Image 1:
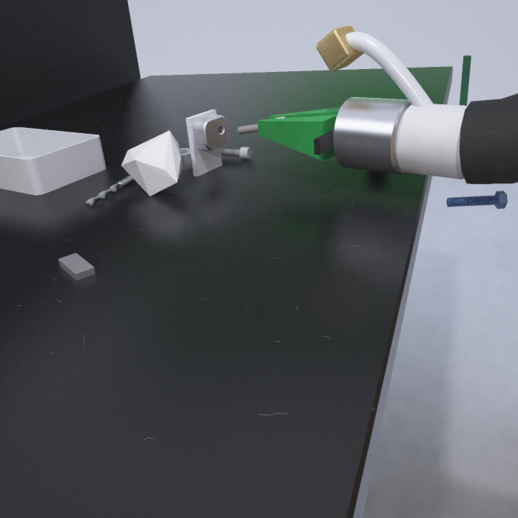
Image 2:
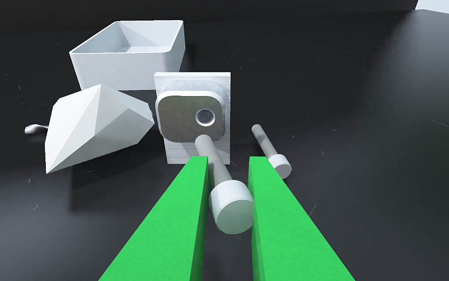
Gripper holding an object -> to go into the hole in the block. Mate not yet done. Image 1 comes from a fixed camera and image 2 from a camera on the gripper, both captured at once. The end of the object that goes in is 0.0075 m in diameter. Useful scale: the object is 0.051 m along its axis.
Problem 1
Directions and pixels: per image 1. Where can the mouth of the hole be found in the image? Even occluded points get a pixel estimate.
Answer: (221, 129)

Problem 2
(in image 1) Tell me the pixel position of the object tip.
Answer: (239, 130)

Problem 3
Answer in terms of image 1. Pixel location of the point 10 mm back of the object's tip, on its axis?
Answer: (248, 129)

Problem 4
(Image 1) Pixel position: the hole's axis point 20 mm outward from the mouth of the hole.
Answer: (236, 131)

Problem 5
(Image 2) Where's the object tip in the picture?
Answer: (203, 142)

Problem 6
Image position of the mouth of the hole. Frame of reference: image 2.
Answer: (205, 117)

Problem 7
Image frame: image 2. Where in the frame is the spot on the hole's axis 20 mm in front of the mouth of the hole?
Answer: (201, 139)

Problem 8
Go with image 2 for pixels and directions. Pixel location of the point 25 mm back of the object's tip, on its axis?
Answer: (216, 170)

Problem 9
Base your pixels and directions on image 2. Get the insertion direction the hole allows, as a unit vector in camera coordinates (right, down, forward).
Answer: [0.02, -0.56, 0.83]

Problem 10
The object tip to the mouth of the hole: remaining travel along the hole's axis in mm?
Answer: 23.0 mm

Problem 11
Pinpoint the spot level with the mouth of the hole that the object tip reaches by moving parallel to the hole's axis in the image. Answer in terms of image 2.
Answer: (206, 116)

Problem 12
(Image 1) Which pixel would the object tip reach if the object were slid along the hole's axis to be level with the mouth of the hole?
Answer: (221, 128)

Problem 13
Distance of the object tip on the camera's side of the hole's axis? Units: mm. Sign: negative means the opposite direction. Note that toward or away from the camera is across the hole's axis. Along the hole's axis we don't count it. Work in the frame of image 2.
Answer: +0.6

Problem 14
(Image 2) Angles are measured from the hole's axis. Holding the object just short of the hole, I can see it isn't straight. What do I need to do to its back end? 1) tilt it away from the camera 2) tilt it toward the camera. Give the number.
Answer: 1

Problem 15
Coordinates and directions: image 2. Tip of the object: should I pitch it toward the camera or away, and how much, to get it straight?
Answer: Toward, 12°

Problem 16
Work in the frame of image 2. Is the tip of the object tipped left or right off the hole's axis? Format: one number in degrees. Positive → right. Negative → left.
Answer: -15

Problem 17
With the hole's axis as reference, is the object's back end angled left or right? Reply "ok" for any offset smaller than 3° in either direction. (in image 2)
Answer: Right
